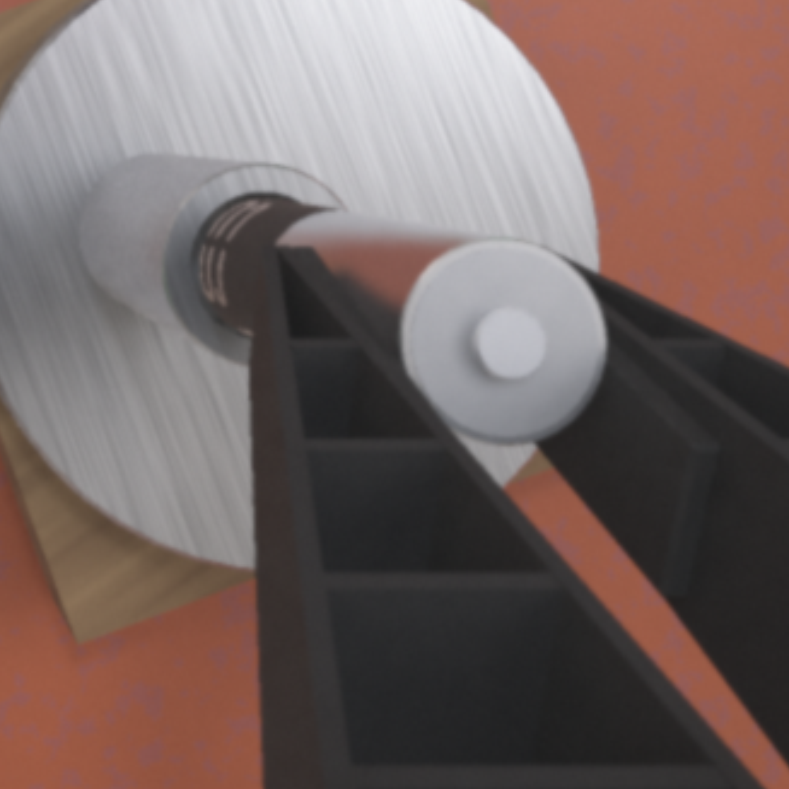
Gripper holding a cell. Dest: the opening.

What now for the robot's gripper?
It's lined up and straight, so slide it straight in.
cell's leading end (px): [268, 268]
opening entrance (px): [264, 265]
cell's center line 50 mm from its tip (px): [432, 319]
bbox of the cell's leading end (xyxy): [199, 198, 338, 338]
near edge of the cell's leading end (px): [202, 247]
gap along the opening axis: 2.2 mm
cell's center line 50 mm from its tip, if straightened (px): [431, 319]
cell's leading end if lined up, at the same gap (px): [269, 267]
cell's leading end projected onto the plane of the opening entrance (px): [263, 266]
